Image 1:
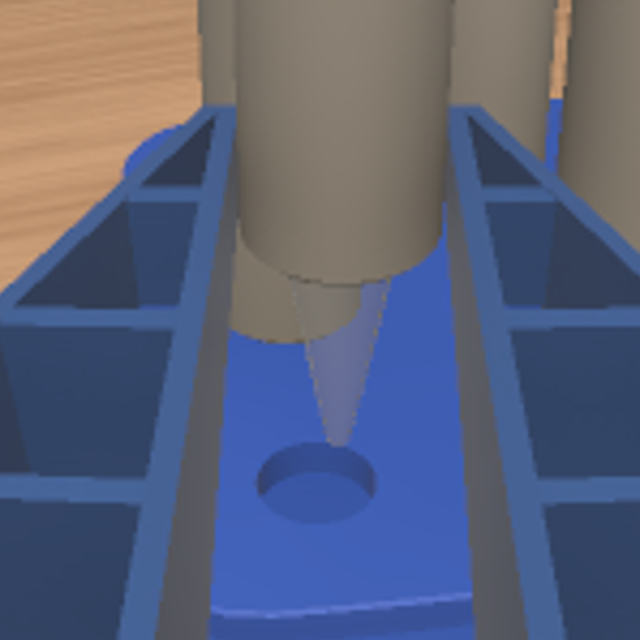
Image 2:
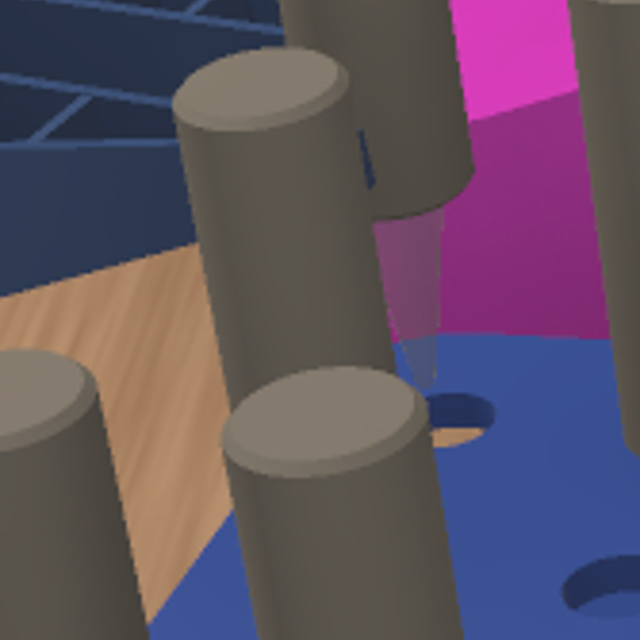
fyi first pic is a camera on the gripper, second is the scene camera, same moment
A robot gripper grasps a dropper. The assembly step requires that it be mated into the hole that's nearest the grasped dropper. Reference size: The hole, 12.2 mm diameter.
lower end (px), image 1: (338, 440)
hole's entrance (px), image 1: (316, 481)
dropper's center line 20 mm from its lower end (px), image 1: (340, 274)
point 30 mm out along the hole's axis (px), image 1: (314, 234)
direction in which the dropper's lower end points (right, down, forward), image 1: [-0.01, 0.89, 0.46]
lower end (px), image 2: (426, 384)
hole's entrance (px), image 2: (442, 420)
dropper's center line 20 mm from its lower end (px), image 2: (400, 223)
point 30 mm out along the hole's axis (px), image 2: (404, 178)
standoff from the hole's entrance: 5.8 mm
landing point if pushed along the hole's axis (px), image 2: (433, 429)
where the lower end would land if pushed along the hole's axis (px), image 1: (337, 482)
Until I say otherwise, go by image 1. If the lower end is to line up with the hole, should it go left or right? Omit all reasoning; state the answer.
left
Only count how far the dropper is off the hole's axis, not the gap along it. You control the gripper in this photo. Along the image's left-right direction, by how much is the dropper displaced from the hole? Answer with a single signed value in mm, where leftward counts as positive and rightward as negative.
-2.1 mm
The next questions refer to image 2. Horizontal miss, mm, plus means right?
-1.2 mm
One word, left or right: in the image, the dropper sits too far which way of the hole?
left
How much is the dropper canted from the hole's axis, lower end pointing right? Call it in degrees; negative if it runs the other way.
0
